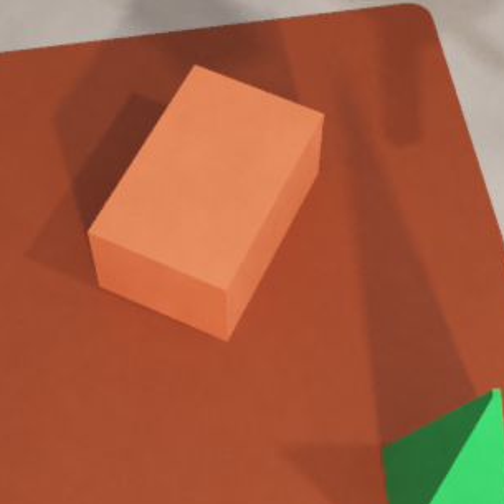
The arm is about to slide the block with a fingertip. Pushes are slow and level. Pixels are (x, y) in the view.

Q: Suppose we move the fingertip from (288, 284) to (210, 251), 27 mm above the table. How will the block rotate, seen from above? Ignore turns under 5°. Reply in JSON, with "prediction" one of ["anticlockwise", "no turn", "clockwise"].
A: {"prediction": "clockwise"}

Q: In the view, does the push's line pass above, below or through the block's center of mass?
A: Below it

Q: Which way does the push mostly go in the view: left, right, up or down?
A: left
